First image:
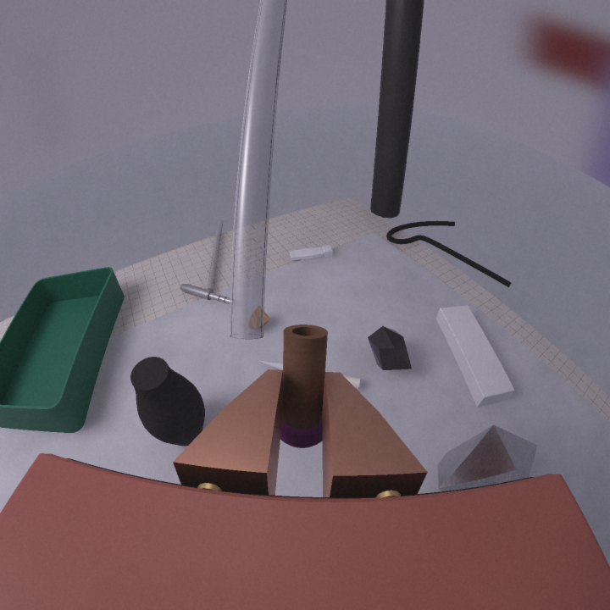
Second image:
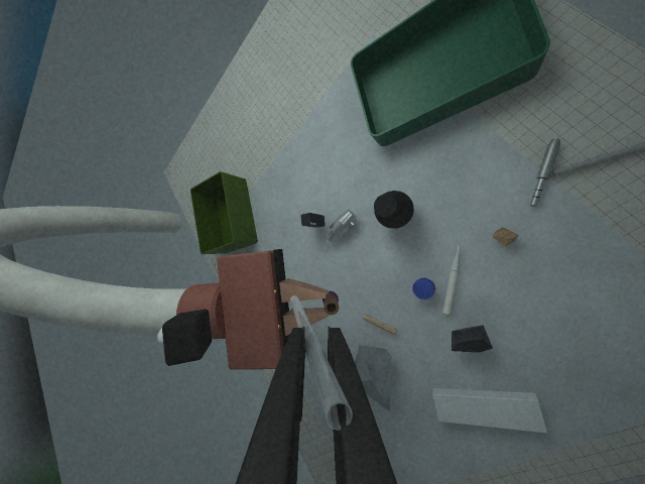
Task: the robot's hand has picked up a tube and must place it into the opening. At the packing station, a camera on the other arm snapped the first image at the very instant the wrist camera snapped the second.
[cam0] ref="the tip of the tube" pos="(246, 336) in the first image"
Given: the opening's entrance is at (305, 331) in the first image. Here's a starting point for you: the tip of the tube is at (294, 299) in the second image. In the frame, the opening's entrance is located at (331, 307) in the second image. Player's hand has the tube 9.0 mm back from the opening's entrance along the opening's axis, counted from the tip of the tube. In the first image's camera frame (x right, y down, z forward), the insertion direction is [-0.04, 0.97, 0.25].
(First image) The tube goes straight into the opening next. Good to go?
No. Swing the tube's back end 11° towards the camera, pivoting on its leading end. Shift the tube 14.7 mm right and 30.3 mm away from the camera. Then guide it straight in.
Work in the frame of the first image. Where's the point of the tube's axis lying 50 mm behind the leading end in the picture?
(260, 111)
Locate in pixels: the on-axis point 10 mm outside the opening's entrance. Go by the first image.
(306, 299)
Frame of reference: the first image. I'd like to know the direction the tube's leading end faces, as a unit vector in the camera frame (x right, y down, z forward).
[-0.04, 1.00, 0.06]
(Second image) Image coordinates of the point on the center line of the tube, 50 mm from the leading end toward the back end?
(300, 314)
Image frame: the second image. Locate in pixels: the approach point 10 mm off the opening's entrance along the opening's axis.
(331, 310)
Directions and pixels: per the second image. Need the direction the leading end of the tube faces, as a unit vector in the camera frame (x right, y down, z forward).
[-0.16, 0.02, 0.99]
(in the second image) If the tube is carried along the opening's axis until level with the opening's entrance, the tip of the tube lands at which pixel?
(295, 297)
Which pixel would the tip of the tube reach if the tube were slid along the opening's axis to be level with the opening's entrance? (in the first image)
(247, 374)
